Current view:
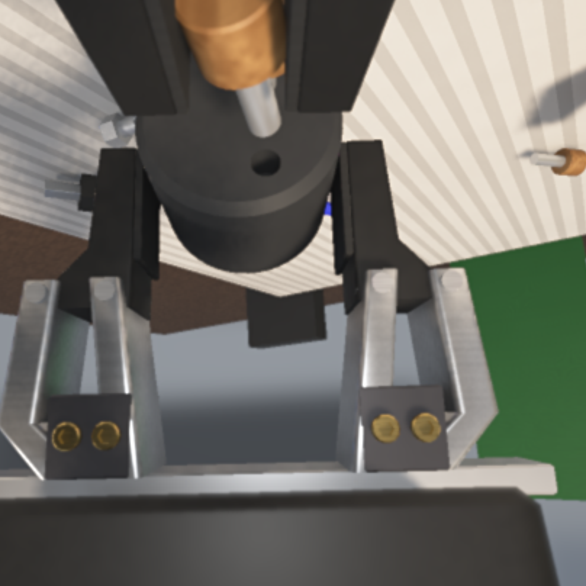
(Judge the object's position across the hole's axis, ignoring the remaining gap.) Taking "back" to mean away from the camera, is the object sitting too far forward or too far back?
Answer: too far back
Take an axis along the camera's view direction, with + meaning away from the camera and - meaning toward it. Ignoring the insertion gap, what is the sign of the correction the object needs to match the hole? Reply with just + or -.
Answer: -
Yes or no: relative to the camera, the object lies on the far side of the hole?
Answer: Yes
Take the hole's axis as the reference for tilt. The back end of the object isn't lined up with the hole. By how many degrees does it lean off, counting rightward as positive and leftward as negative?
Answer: -10°
